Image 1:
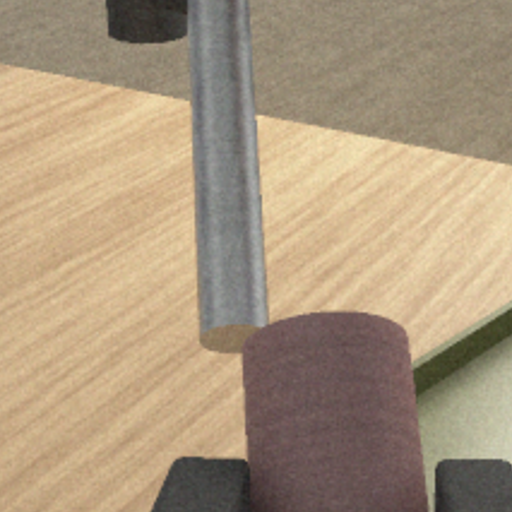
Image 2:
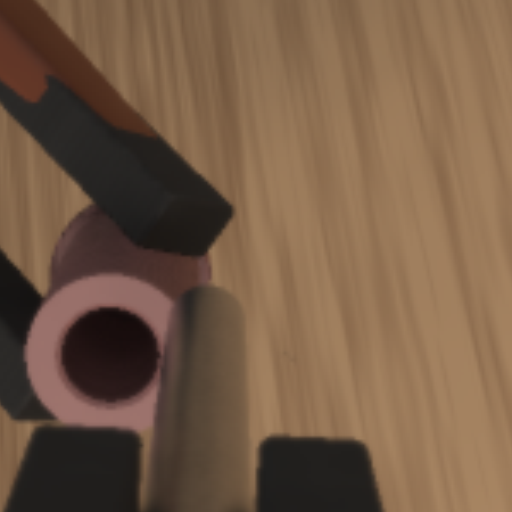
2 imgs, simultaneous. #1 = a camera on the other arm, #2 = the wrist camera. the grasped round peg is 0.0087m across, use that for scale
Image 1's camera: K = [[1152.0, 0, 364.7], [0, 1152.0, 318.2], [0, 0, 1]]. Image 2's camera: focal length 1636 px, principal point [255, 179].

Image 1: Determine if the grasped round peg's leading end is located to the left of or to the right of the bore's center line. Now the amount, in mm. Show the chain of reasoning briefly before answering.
Tip at [234, 339], bore at [325, 347]
Gap along the axis ≈ 4.7 mm
Pushed straight in, it lands at [236, 375]
Its miss has a component of 90.4 px to the left
Scale that way ≈ 8.55 px/mm
Offset = 90.4 / 8.55 = 10.6 mm
=> Left, 10.6 mm
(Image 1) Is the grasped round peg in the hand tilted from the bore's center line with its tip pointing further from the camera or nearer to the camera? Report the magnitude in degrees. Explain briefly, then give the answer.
Tip at [234, 339]
30 mm back along its center line: [224, 132]
If it were straight, that would be at [224, 132]
The difference has a component of 0.0 px nearer to the camera
At about 4.36 px/mm, that's 0.0 / 4.36 = 0.0 mm
Its back end leans asin(0.0 / 30) = 0° that way
=> 0 degrees
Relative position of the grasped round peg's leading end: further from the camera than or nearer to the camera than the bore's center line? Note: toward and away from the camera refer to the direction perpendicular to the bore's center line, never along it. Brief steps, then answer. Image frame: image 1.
Image 1: tip at [234, 339], bore at [325, 347]
Image 2: tip at [206, 322], bore at [110, 356]
Let g be the gap along the axis, d the offset away from image 1's camera, and s the offset to the right in image 1
s ≈ -10.6 mm
In image 1 it looks 1.9 mm out along the axis: 0.92 g - 0.4 d - 0.02 s = 1.9
In image 2 it looks 9.5 mm across the axis (right is positive): 0.94 d - 0.33 s = 9.5
Solving: g = 4.6 mm, d = 6.4 mm
=> Further
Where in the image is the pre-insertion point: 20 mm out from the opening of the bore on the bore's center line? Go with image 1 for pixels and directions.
[312, 198]
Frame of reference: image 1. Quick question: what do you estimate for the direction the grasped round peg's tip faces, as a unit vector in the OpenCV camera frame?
[0.09, 0.90, -0.42]
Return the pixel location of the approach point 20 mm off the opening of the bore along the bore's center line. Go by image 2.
[95, 411]
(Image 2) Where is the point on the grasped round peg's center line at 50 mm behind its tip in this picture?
[198, 484]
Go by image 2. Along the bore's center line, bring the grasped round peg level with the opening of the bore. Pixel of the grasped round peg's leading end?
[207, 311]
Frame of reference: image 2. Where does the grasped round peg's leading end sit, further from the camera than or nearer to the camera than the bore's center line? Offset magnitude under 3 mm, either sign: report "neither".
Nearer
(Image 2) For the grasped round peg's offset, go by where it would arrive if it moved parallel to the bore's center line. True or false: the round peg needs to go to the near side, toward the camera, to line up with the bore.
False
